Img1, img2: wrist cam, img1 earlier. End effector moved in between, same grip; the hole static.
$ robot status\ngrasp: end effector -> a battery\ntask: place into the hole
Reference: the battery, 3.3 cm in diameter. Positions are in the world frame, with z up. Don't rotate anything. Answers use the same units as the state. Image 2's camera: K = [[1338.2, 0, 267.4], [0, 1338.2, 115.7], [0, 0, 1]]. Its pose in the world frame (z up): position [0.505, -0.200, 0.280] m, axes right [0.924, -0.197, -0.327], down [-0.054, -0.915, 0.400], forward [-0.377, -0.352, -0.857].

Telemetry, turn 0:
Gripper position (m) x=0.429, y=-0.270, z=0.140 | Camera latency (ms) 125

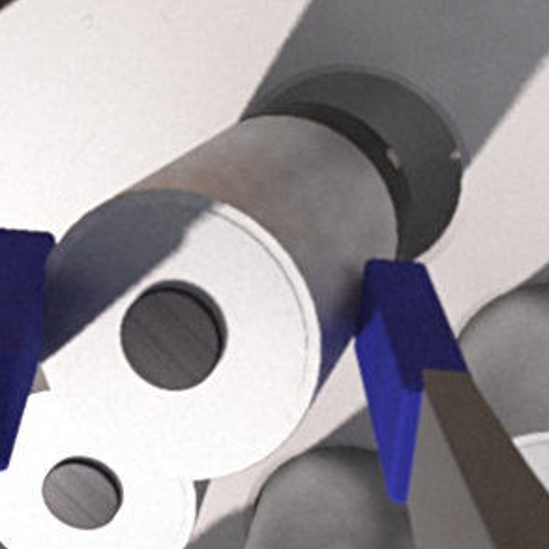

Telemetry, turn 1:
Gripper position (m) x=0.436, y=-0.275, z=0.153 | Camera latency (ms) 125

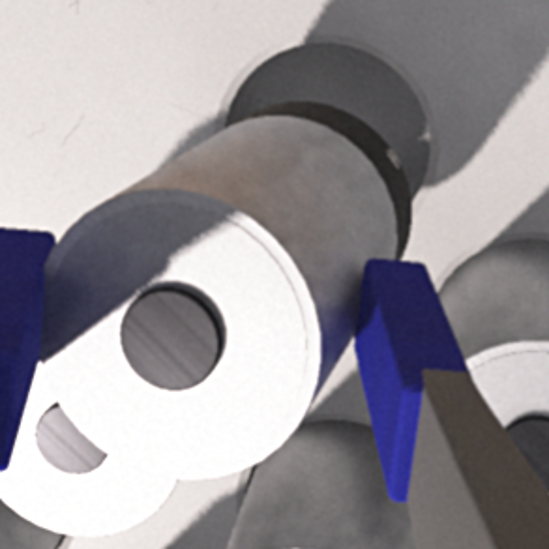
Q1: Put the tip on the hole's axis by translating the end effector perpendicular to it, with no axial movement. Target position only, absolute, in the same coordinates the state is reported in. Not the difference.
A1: x=0.437, y=-0.271, z=0.152

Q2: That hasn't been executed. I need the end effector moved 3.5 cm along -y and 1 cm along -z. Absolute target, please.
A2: x=0.436, y=-0.310, z=0.143

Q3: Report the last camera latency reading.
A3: 125 ms
